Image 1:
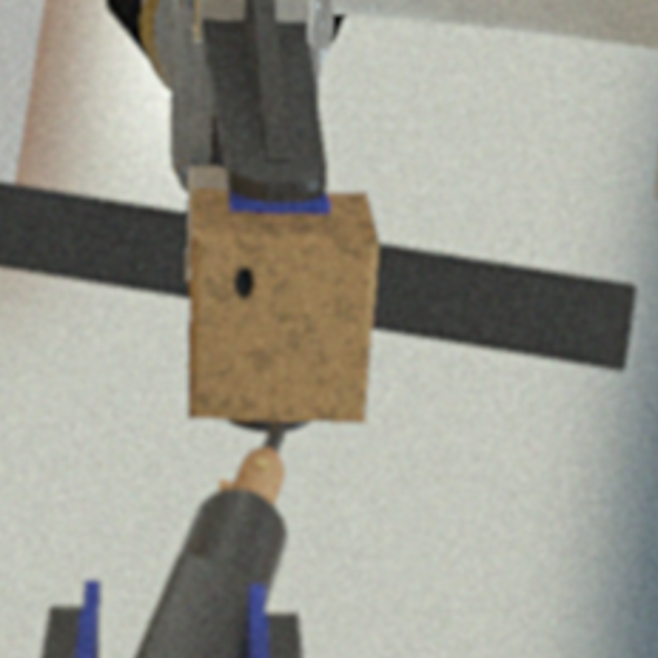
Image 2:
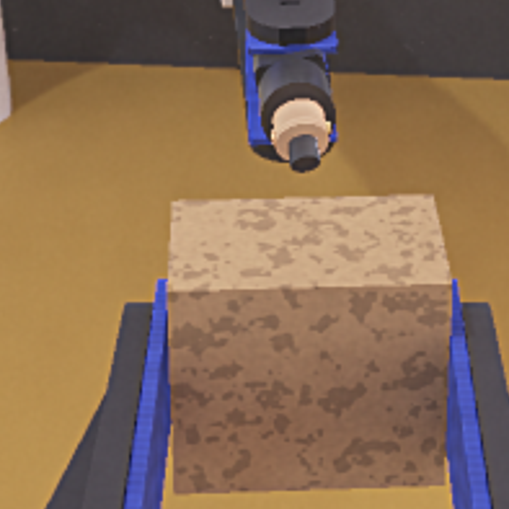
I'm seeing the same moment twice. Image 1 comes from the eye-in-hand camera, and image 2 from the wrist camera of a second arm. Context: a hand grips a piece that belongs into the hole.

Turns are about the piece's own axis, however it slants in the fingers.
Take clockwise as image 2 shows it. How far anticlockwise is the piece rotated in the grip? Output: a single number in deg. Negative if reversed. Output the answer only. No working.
11

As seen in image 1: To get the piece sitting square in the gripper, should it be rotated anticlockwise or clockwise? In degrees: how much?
anticlockwise, 11°
